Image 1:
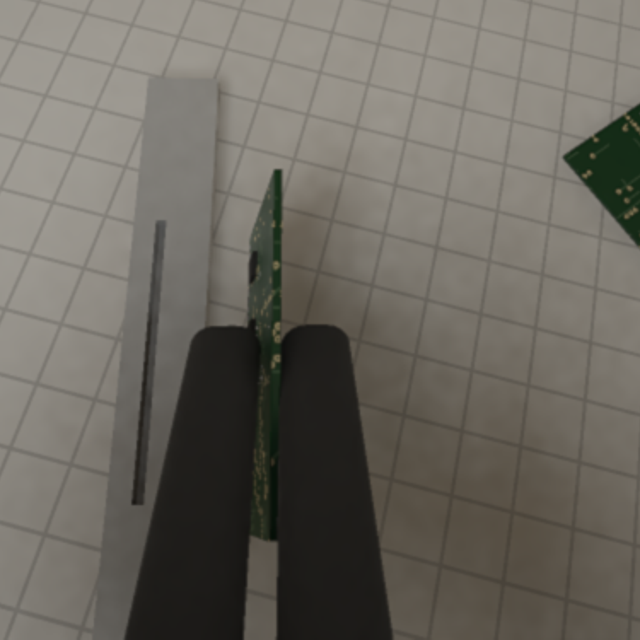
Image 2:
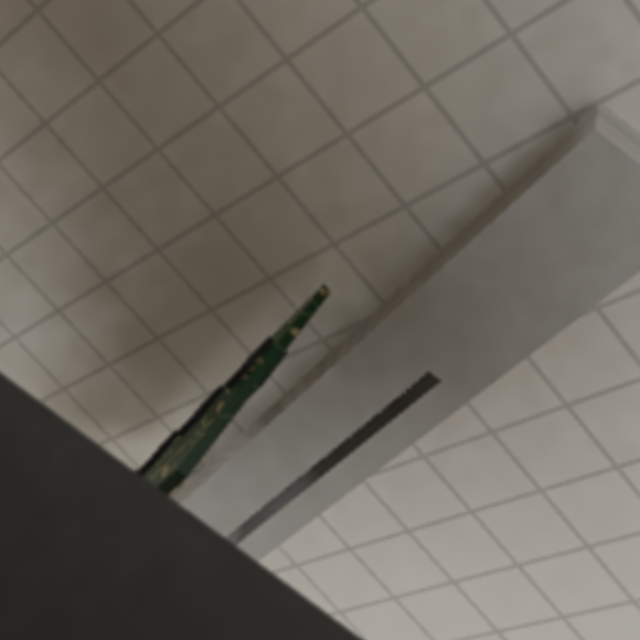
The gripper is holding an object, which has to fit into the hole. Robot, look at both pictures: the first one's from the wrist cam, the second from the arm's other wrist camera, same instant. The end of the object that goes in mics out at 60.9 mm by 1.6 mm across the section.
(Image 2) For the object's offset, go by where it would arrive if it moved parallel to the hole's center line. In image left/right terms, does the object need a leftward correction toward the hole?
No

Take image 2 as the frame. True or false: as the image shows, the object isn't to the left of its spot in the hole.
False

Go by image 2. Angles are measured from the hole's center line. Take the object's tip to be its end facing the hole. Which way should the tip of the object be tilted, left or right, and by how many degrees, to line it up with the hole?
Left, 8 degrees

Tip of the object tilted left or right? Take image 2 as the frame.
Right

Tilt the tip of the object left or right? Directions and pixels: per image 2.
Left

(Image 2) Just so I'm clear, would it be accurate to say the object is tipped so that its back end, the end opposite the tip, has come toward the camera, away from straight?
Yes

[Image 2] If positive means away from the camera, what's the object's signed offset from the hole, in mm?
-11.8 mm
